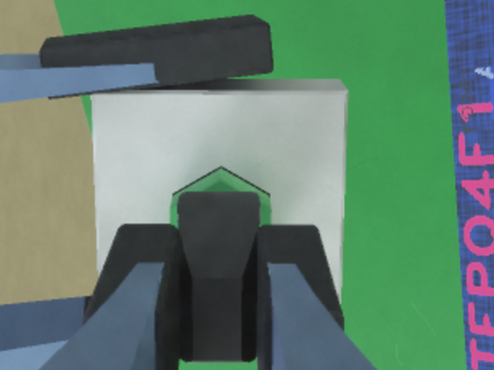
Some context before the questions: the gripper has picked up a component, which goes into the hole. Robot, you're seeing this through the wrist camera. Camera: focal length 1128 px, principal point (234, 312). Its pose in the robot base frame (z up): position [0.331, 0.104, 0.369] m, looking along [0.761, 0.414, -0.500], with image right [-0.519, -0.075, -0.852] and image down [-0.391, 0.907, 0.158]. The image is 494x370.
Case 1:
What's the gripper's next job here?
It's lined up and straight, so push it straight in.
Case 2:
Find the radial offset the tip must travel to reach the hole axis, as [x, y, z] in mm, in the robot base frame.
[0.0, 0.0, 0.0]
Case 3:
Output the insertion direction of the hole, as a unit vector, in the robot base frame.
[0.85, 0.10, -0.52]
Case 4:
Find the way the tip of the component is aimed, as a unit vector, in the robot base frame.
[0.85, 0.10, -0.52]
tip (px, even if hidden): (221, 221)
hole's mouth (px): (221, 221)
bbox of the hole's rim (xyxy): [172, 169, 270, 272]
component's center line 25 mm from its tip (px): (219, 262)
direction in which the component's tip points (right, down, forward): [0.00, -0.32, 0.95]
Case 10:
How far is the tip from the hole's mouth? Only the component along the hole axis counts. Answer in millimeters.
Unclear when looking along the axis: roughly 0 to 7 mm. A look from the side would settle it.
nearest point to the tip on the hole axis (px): (221, 221)
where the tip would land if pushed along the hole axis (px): (221, 221)
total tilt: 0°
